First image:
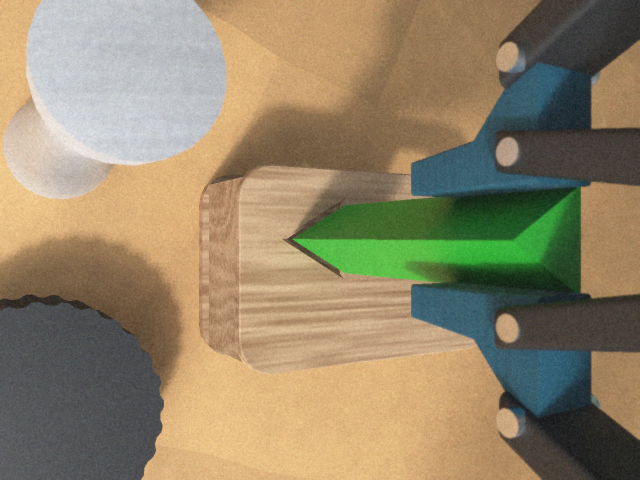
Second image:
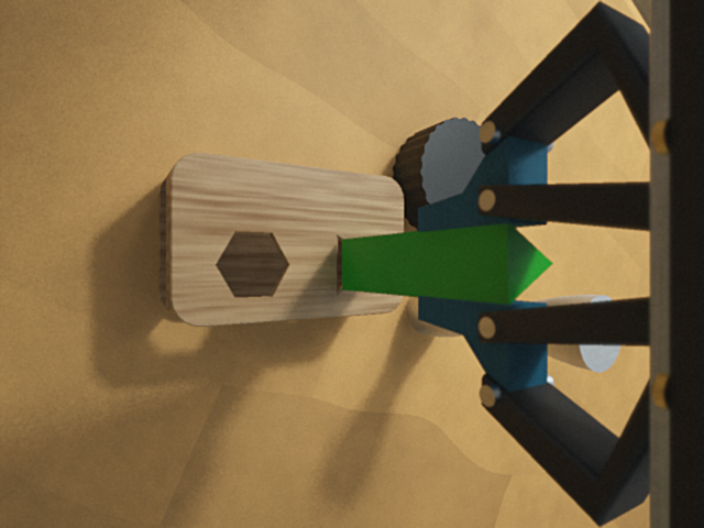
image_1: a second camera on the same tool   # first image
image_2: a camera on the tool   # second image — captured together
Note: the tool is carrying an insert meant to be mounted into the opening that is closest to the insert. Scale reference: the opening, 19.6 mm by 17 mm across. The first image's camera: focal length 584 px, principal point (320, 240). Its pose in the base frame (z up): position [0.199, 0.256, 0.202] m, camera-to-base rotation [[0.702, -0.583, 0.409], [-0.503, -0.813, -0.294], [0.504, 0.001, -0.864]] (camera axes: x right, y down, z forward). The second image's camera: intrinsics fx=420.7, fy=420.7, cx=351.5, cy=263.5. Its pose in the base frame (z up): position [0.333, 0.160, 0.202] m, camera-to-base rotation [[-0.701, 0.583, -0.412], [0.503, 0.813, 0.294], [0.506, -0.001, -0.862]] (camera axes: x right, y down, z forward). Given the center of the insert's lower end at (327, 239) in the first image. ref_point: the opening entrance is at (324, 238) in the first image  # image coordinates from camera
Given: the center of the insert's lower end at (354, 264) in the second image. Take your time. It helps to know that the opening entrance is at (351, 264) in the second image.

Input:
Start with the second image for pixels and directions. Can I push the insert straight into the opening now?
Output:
Yes. It's lined up and straight, so guide it straight in.
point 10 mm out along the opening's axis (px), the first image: (343, 238)
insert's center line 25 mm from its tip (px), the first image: (381, 239)
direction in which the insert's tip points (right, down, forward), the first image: [-0.50, 0.00, 0.87]
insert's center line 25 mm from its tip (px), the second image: (393, 264)
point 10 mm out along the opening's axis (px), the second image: (365, 264)
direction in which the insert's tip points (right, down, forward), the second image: [-0.51, 0.00, 0.86]
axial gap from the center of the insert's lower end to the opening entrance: 1.9 mm
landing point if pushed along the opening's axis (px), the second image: (352, 264)
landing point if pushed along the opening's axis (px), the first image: (324, 239)
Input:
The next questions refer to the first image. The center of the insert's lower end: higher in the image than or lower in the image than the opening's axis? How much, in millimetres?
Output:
0.1 mm lower
